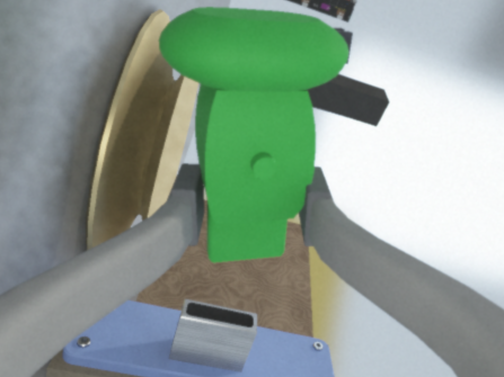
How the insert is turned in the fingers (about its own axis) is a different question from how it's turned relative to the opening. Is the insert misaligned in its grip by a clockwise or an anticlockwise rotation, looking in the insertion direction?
Anticlockwise
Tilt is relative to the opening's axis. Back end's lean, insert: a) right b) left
b
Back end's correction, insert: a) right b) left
a
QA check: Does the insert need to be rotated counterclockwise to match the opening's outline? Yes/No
No
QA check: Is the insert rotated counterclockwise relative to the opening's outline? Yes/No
Yes
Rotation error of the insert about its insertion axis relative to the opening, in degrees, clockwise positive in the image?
-12
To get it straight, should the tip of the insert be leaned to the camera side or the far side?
Lean it 4° to the camera side.
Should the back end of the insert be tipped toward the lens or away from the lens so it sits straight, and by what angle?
Away from the lens, 4°
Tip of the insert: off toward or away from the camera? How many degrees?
Away, 4°
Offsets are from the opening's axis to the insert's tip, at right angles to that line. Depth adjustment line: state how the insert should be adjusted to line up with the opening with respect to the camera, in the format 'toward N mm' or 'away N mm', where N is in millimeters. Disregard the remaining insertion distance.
away 6.7 mm
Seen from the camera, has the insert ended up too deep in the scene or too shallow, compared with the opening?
Too shallow
